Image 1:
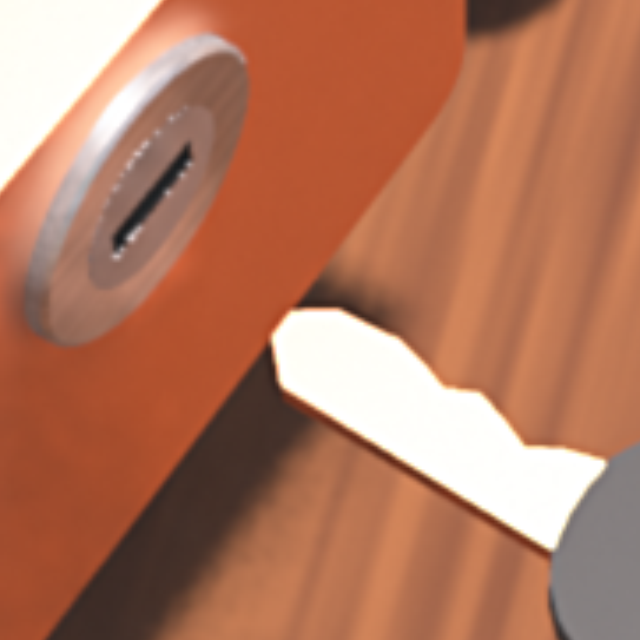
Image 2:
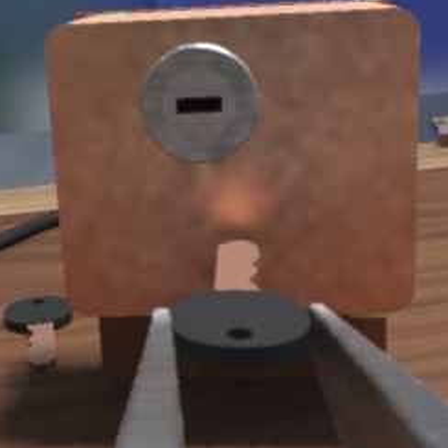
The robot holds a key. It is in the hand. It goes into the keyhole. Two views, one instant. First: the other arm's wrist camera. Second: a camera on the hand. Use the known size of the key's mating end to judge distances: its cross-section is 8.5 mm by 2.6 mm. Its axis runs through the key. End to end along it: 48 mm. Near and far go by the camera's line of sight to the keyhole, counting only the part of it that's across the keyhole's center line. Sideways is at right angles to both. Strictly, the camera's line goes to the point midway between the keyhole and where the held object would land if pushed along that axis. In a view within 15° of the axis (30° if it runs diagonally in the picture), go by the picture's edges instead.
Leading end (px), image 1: [283, 332]
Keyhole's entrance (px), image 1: [152, 198]
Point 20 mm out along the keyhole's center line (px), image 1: [390, 339]
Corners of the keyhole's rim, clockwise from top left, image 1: [189, 138], [192, 161], [114, 258], [110, 236]
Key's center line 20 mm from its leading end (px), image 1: [497, 461]
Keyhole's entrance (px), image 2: [198, 105]
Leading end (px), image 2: [239, 247]
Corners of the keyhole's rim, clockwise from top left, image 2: [175, 98], [221, 96], [222, 112], [176, 114]
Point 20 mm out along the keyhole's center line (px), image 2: [193, 123]
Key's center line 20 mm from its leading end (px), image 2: [239, 284]
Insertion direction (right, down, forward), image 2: [0.10, -0.24, 0.97]
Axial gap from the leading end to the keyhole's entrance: 4.4 mm
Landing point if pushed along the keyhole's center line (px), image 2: [240, 240]
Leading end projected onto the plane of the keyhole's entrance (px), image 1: [237, 304]
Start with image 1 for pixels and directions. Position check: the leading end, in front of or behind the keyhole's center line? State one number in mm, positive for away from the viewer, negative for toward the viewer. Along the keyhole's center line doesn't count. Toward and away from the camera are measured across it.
29.1
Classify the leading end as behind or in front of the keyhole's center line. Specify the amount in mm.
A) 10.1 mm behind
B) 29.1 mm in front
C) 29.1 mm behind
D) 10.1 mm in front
C
